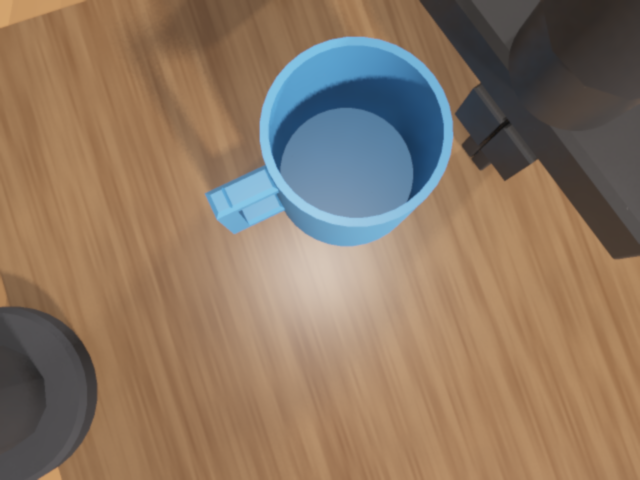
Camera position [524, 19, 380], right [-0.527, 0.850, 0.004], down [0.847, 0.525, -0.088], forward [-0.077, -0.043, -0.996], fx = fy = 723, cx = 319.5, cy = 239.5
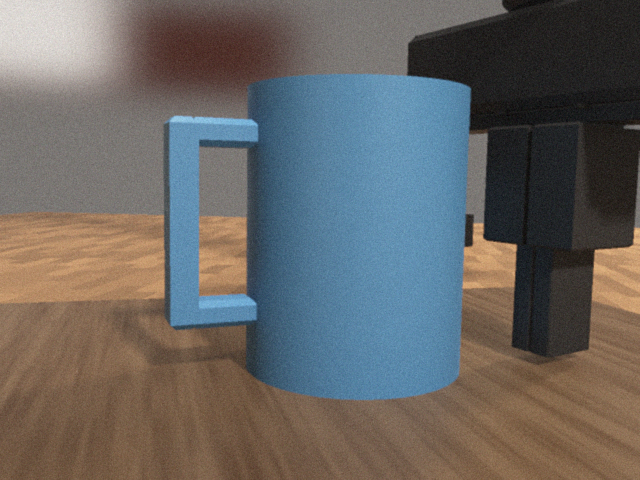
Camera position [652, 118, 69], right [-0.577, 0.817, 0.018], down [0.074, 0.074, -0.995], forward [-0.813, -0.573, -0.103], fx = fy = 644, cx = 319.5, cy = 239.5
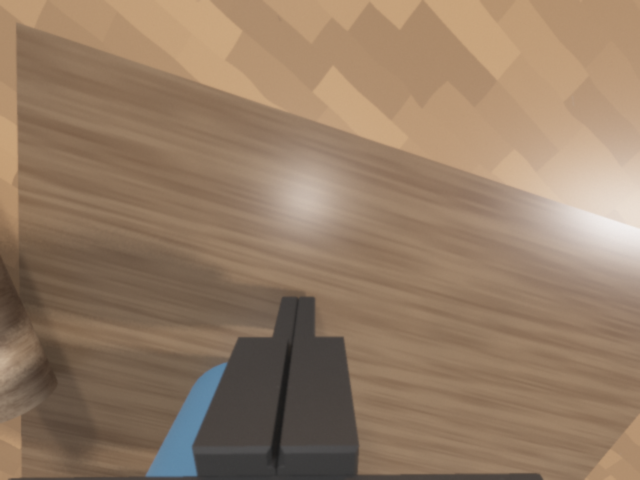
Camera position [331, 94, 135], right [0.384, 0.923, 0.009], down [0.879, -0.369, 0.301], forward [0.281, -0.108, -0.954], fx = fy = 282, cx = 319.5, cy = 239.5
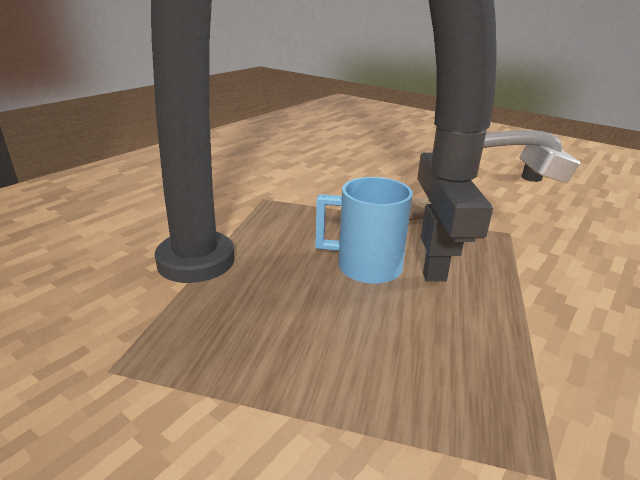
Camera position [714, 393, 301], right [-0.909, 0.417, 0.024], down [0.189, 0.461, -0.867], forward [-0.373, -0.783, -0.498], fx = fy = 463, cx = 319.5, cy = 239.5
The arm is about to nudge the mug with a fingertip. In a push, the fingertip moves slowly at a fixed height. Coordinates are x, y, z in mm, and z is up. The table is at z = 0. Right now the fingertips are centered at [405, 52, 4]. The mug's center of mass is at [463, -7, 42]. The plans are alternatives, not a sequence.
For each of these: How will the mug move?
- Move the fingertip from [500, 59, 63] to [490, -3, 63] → It slides, and turns clockwise by about 20° (seen from above).
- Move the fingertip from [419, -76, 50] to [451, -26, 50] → It slides along with almost no turn.
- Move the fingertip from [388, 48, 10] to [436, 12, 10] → It slides along with almost no turn.
